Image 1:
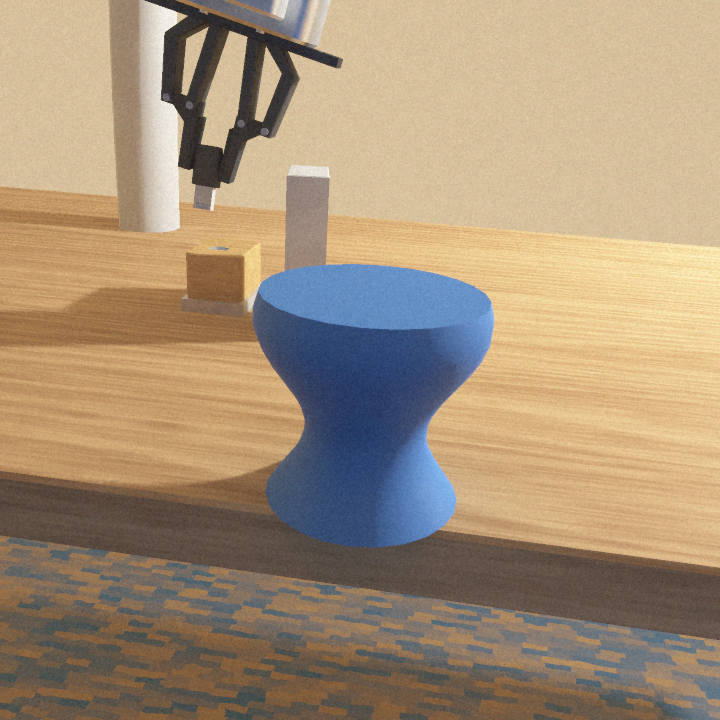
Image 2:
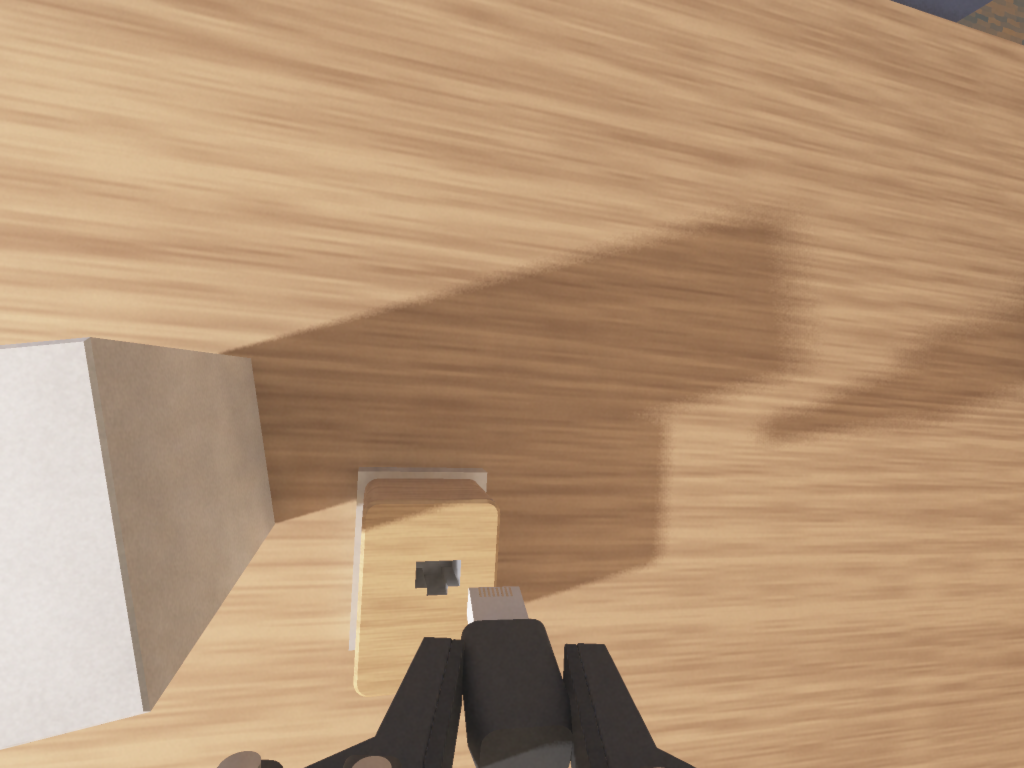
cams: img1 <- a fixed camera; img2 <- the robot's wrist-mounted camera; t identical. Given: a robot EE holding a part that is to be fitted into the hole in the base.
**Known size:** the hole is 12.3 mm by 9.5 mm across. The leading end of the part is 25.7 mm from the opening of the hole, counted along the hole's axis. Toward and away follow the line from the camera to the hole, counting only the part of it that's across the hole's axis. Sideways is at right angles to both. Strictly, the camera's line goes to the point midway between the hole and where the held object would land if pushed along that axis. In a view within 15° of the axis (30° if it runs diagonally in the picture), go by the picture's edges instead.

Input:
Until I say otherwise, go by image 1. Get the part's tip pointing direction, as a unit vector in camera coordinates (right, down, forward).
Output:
[-0.16, 0.97, 0.18]

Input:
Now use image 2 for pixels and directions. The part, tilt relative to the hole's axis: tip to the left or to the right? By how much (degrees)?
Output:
Right, 9°

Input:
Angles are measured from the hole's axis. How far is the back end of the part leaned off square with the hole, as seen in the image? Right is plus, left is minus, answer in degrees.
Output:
-9°

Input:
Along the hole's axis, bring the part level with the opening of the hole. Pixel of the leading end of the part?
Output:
(472, 560)

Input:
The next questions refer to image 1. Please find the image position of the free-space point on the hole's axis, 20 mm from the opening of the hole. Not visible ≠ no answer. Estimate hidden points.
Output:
(218, 218)

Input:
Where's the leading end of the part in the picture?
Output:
(203, 209)

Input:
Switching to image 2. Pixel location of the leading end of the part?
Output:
(492, 599)

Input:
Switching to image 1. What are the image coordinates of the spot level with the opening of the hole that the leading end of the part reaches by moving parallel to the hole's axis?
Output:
(203, 248)

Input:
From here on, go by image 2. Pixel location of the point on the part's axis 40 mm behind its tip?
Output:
(526, 754)

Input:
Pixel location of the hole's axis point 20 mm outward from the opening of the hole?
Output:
(448, 605)

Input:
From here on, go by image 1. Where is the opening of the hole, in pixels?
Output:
(219, 248)

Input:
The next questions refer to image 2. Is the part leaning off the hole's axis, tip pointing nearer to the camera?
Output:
Yes

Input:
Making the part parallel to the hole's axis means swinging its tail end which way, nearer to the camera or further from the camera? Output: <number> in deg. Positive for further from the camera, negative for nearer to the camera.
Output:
-8

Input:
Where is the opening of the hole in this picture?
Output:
(438, 573)

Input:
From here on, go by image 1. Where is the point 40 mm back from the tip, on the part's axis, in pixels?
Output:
(210, 146)
